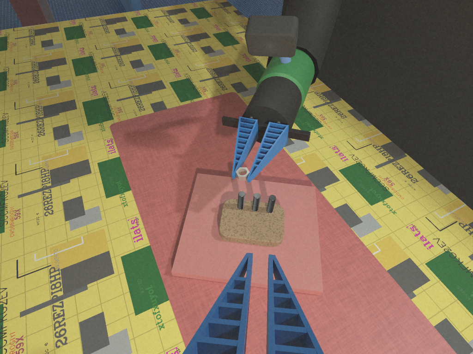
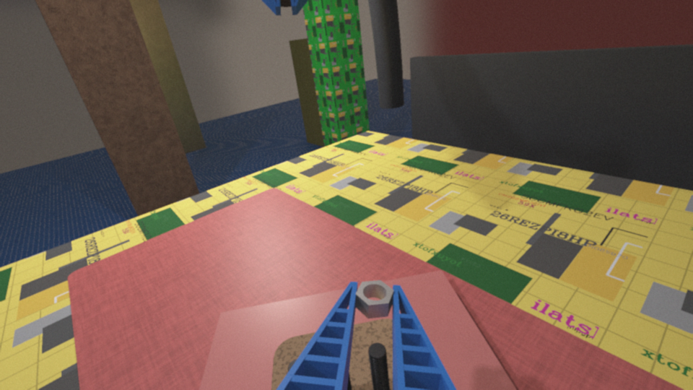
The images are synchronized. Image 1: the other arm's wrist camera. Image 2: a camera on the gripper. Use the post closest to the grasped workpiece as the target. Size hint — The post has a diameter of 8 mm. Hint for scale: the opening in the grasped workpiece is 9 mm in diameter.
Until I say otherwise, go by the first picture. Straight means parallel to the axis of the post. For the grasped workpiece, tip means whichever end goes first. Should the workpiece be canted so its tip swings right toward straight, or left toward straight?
Left
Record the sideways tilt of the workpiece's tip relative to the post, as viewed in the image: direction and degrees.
Right, 7°
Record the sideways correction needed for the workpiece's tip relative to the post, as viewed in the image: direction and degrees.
Left, 7°
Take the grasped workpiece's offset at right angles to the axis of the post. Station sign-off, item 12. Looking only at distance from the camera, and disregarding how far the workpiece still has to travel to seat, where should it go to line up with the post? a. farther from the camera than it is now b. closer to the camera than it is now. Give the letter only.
b
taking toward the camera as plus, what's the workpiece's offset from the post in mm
-2.7 mm
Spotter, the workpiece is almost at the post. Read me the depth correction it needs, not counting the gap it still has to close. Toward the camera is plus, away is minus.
+2.7 mm
